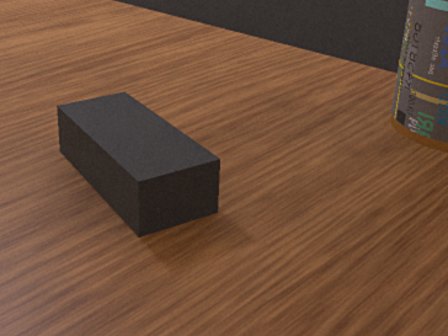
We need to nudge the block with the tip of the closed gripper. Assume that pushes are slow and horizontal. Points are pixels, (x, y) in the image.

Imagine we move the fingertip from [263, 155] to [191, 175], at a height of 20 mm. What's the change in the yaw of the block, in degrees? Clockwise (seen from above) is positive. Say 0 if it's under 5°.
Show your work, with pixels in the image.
In the image, it goes mostly left.
The center of mass is at [131, 154]. Projected to the push's height, it's at [130, 139].
The push's line passes below the center of mass.
Pushing left, below the center of mass, turns it clockwise.
Answer: 24
